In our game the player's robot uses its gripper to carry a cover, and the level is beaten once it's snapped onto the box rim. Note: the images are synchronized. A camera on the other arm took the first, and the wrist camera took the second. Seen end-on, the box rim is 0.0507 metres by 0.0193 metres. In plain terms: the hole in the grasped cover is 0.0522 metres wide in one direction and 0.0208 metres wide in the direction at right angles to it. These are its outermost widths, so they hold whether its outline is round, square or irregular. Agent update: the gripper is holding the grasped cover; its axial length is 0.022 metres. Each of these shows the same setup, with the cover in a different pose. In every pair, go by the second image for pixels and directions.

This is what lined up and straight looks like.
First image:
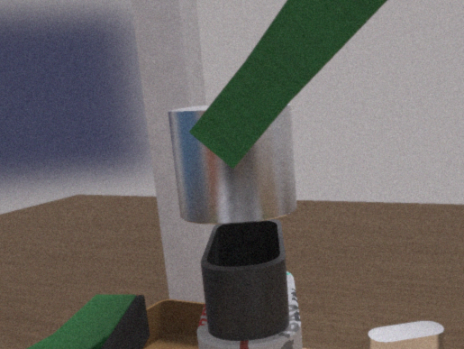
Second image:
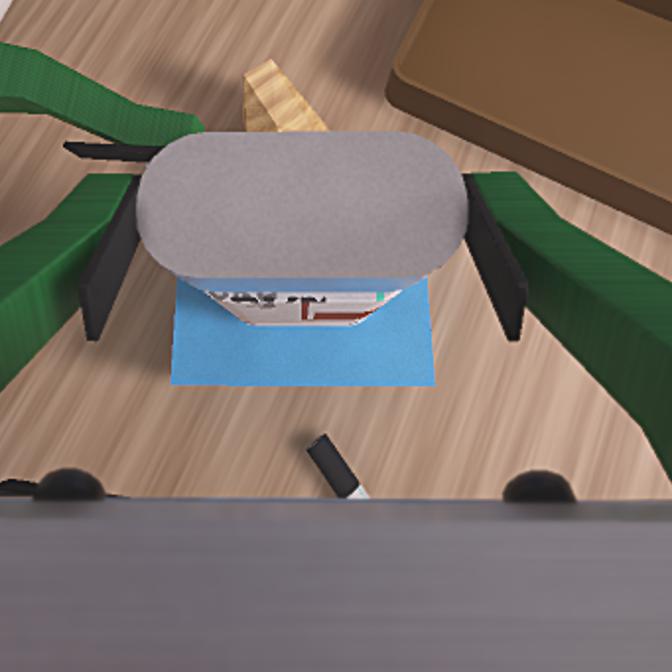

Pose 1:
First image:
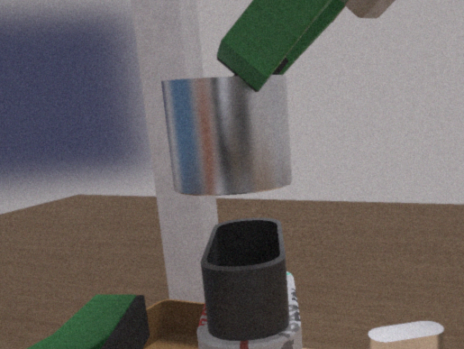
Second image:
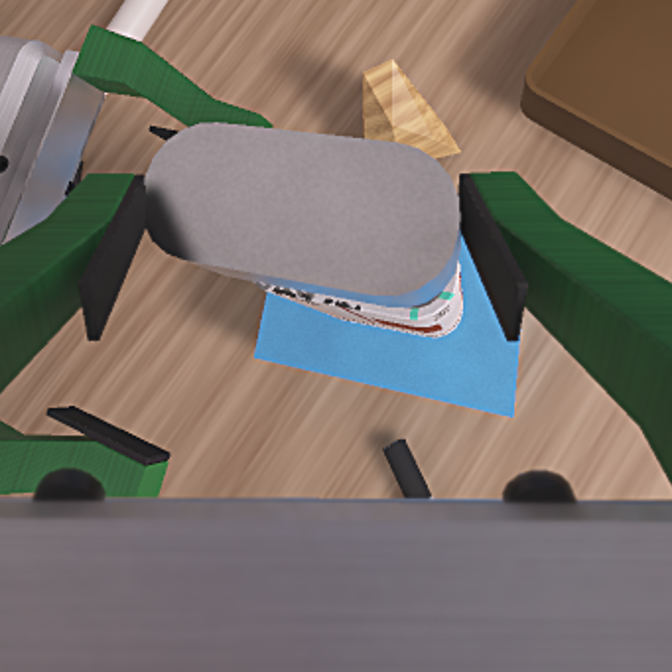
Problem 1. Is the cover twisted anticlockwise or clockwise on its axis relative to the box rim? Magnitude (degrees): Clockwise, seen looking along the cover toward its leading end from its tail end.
0°
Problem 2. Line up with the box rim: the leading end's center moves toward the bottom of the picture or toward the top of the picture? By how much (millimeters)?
down, 1 mm
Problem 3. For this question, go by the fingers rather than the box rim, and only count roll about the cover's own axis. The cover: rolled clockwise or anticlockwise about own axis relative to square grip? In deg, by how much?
clockwise, 12°
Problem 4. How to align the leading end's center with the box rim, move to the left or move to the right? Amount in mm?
0 mm
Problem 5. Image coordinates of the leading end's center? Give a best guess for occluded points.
(317,227)
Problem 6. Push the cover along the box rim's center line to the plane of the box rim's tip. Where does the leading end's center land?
(333,242)

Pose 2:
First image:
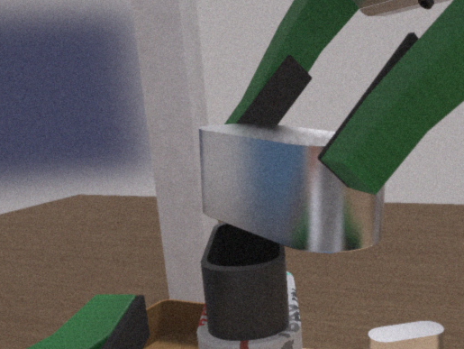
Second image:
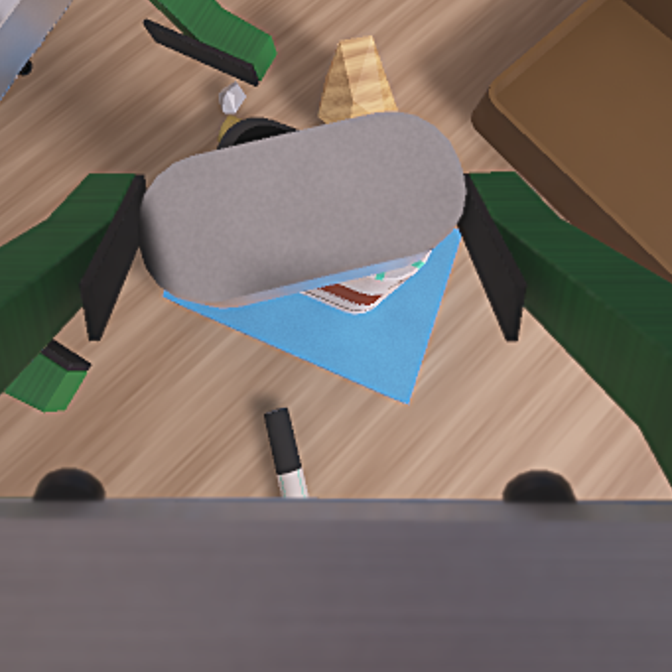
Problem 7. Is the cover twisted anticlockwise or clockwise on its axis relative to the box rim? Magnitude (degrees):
anticlockwise, 35°
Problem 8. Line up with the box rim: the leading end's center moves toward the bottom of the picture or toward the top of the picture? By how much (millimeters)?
up, 10 mm
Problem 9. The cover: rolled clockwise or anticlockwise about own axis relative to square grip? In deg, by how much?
anticlockwise, 13°
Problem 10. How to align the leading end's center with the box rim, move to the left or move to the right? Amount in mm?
right, 4 mm
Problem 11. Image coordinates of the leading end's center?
(305,224)
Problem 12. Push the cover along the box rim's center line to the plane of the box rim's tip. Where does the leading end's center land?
(305,228)

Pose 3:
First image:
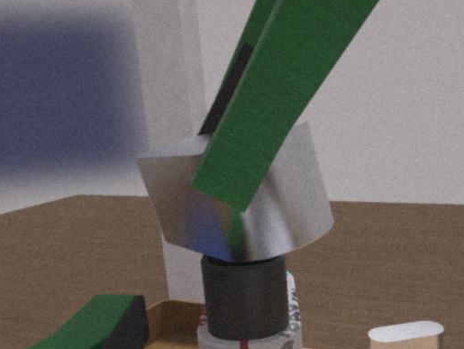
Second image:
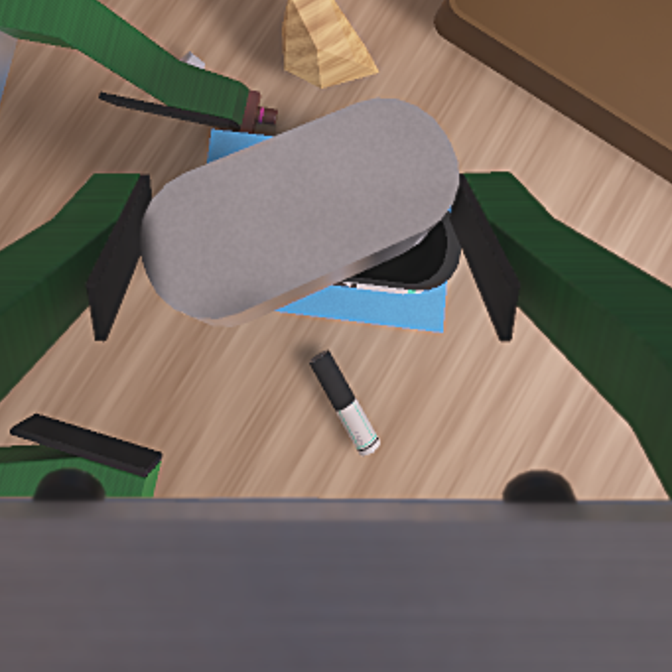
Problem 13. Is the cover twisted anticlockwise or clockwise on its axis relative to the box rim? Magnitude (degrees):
anticlockwise, 30°
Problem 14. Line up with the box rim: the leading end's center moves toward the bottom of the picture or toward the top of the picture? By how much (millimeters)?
down, 1 mm
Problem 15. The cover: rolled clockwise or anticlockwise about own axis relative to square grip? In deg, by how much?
anticlockwise, 23°
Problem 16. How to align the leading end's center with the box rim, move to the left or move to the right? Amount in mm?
right, 8 mm
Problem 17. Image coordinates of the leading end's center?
(301,228)
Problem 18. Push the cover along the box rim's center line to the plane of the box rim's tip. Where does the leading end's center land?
(301,227)

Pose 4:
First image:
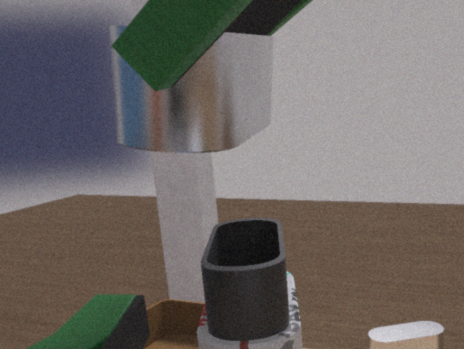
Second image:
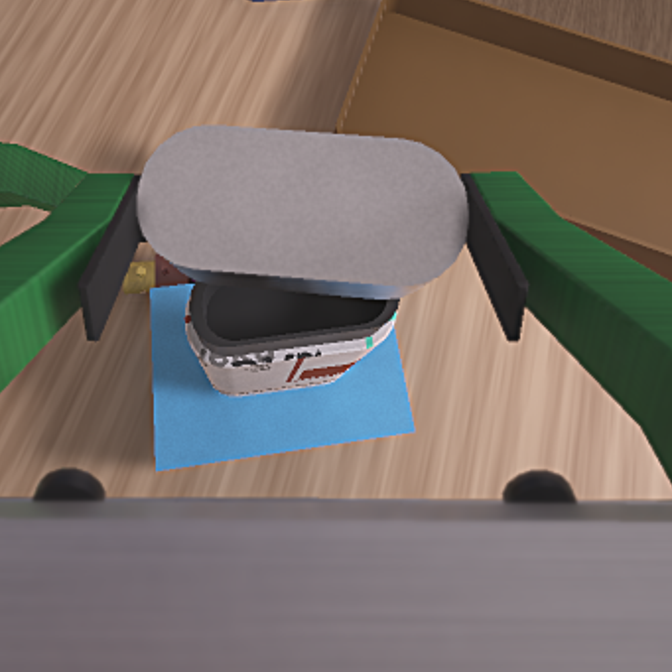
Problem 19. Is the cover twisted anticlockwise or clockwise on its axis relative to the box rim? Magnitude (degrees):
clockwise, 12°
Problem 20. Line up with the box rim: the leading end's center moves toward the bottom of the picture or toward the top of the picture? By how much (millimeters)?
down, 8 mm
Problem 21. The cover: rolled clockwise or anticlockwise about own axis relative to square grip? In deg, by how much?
clockwise, 5°
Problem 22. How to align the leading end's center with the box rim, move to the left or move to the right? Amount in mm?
right, 1 mm
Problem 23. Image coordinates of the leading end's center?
(301,228)
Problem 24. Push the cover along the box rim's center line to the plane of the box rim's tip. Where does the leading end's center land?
(293,263)
